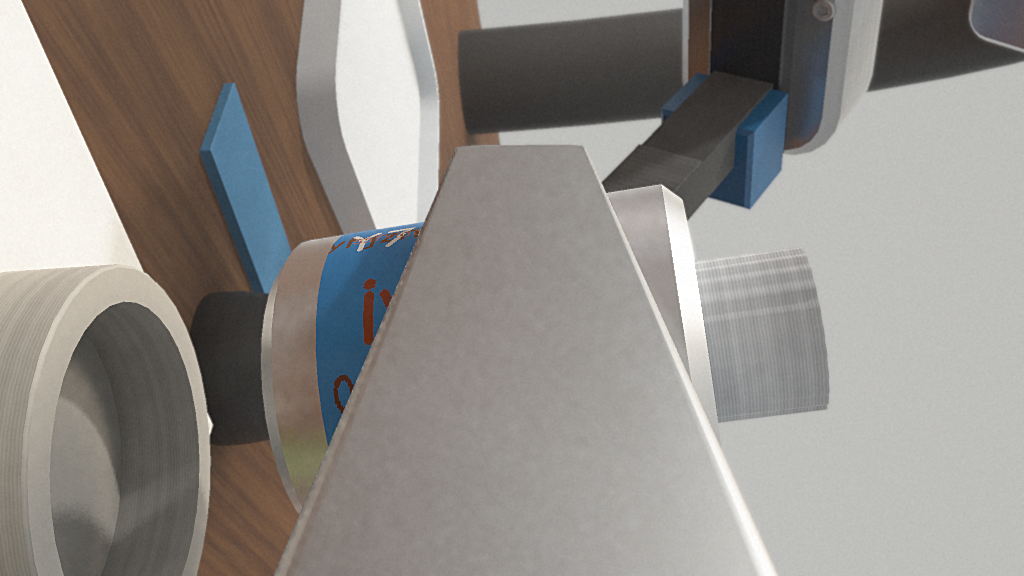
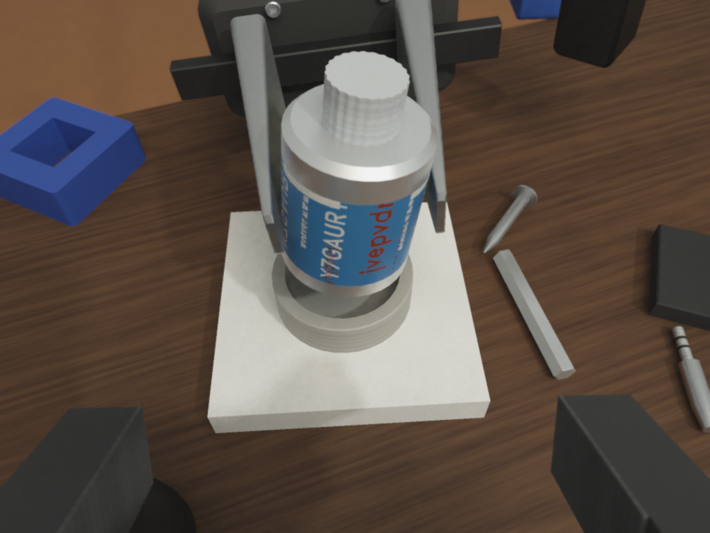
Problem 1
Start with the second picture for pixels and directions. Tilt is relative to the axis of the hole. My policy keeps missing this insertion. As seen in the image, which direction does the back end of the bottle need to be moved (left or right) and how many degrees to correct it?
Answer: Left, 7 degrees

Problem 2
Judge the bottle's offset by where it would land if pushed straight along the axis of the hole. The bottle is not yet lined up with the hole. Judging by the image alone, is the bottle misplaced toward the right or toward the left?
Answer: Toward the right

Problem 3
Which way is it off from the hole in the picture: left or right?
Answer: Right

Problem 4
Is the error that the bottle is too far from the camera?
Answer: No

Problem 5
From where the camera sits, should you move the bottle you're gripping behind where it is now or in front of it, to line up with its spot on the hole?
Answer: Behind

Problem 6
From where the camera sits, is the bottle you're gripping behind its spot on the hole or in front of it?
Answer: In front
